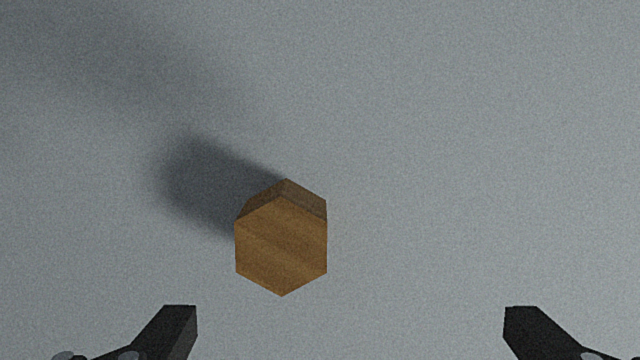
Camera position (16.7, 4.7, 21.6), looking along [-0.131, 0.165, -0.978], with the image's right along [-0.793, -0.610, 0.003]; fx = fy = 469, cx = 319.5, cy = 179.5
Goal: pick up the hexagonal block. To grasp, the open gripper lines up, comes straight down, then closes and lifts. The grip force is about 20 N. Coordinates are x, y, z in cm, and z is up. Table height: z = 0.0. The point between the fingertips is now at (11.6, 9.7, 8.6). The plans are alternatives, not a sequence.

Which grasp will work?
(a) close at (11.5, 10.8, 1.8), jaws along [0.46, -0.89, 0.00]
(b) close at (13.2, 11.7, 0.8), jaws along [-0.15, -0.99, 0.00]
(b)

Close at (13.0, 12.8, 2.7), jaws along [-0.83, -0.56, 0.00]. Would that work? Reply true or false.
false

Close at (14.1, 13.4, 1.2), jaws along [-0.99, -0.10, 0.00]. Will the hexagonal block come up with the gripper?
No
